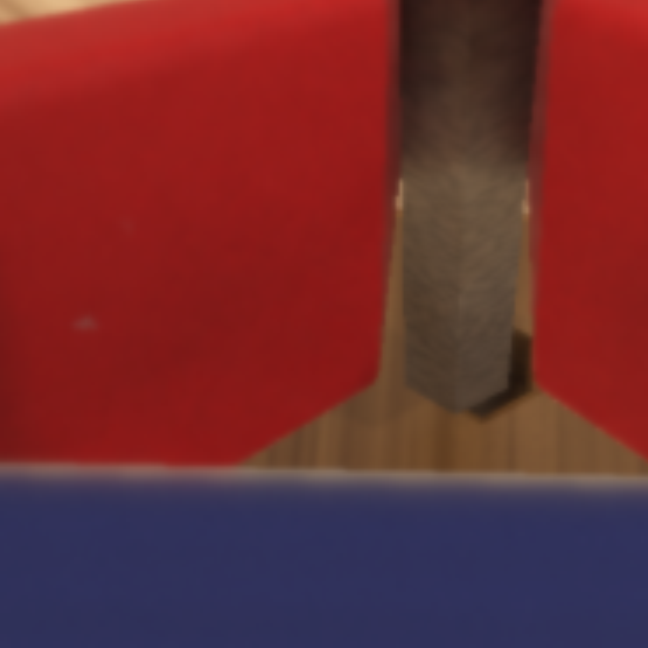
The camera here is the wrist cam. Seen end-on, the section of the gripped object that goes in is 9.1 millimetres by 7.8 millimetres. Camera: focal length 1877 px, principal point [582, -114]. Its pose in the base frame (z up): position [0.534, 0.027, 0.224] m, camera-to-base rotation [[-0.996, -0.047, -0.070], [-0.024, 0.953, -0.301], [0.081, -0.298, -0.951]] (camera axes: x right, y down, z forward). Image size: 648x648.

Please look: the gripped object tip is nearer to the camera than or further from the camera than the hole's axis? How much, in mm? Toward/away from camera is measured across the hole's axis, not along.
4.2 mm nearer
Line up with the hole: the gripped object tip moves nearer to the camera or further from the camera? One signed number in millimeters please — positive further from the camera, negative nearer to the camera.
4.2
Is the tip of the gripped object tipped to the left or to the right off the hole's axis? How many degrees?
1° right
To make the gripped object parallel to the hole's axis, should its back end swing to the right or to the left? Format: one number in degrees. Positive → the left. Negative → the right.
-1
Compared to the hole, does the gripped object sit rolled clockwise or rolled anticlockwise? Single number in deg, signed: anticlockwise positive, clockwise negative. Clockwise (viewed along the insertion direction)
0
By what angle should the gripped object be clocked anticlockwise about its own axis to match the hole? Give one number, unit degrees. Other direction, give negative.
0
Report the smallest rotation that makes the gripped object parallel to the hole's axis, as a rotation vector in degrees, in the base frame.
[0, -1, 0]
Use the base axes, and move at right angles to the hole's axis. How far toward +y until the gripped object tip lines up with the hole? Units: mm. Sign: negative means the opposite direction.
-3.8
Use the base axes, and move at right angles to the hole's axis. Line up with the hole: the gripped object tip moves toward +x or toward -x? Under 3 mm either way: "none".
none
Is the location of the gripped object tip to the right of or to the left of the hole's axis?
Left
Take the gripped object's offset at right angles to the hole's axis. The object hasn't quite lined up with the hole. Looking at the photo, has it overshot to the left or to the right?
It has overshot to the left.
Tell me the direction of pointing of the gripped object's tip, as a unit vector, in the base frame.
[-0.02, 0.35, -0.94]
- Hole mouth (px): [483, 358]
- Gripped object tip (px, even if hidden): [457, 361]
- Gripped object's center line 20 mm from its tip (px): [461, 242]
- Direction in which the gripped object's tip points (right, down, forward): [-0.07, 0.61, 0.79]
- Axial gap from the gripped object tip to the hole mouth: 8.4 mm
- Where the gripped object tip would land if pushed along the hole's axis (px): [453, 405]
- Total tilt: 1°
